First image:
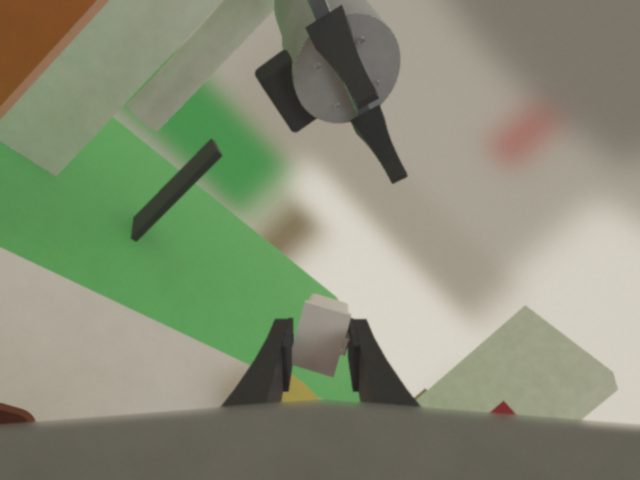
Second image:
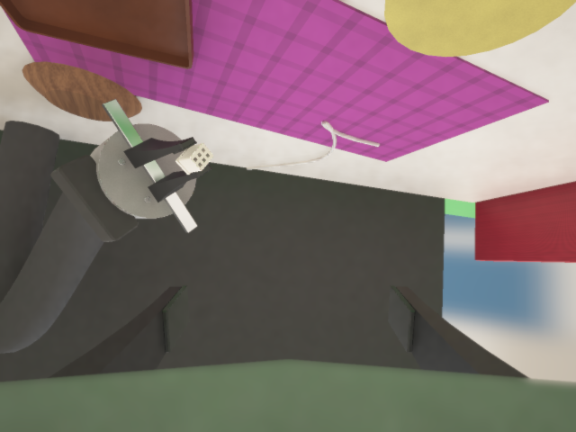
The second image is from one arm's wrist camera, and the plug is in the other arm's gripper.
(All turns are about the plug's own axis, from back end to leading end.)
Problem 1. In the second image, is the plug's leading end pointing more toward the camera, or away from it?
Toward
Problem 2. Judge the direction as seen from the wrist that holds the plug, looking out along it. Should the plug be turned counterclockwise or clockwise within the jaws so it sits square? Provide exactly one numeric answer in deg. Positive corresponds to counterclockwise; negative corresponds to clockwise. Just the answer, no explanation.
15
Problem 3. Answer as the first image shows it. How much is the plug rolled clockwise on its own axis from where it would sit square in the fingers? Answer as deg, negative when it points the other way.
15
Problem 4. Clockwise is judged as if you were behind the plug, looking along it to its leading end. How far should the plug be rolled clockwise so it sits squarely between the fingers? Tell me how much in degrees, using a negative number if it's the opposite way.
-15
